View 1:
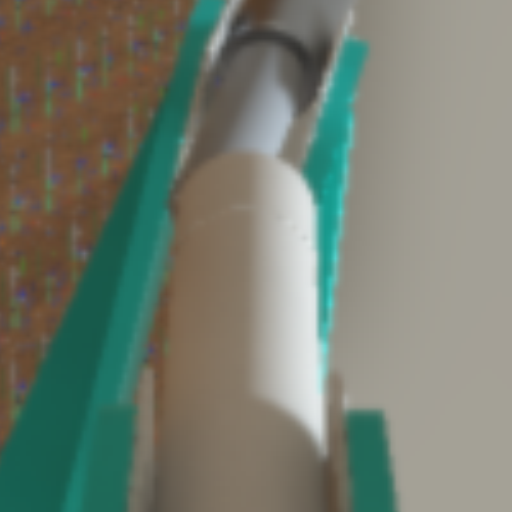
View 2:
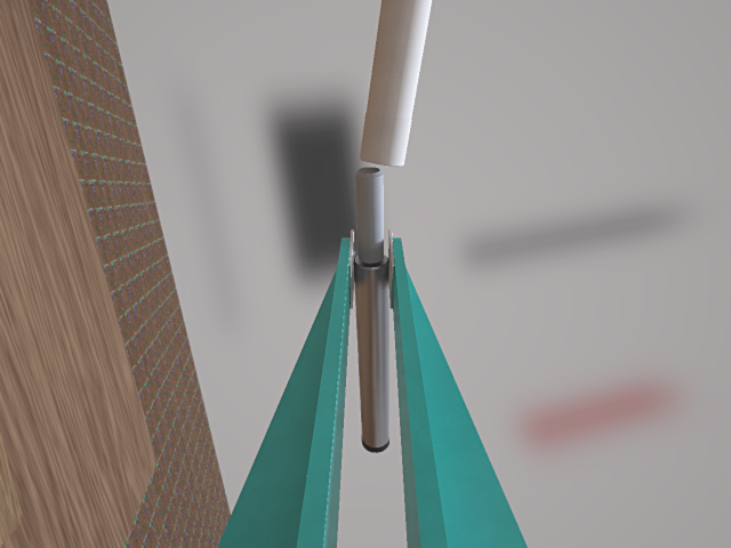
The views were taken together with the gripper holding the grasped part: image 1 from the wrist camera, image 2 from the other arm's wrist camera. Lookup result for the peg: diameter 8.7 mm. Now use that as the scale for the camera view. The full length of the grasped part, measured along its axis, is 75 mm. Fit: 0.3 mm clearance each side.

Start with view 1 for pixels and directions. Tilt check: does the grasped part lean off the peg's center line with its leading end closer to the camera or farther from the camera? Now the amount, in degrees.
10° farther

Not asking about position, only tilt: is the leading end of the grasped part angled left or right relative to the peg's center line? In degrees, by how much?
9° left

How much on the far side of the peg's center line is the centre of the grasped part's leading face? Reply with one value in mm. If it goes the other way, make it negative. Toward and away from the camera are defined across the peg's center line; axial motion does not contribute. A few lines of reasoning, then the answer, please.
View 1: leading end at [245, 214], peg at [206, 214]
View 2: leading end at [381, 162], peg at [369, 170]
Let g be the gap along the axis, d the offset away from view 1's camera, and s the offset to the right in view 1
s ≈ 3.6 mm
In view 1 it looks -1.5 mm out along the axis: 0.55 g + 0.83 d - 0.01 s = -1.5
In view 2 it looks 2.3 mm out along the axis: 0.96 g - 0.29 d - 0.04 s = 2.3
Solving: g = 1.7 mm, d = -2.9 mm
Answer: -2.9

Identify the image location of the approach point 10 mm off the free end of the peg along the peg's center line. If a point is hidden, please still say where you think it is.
[183, 266]

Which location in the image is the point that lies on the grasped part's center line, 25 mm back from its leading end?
[242, 334]

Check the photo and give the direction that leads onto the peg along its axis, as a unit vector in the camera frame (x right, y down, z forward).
[0.23, -0.64, 0.73]

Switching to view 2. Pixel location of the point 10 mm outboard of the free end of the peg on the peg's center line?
[368, 136]

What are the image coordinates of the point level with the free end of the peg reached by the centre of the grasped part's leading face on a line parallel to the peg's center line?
[381, 167]

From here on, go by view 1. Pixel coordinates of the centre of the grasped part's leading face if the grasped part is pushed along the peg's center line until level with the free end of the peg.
[248, 206]

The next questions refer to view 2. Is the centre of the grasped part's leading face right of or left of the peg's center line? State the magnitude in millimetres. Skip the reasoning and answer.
3.9 mm right

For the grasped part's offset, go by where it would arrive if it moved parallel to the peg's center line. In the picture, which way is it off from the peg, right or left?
right
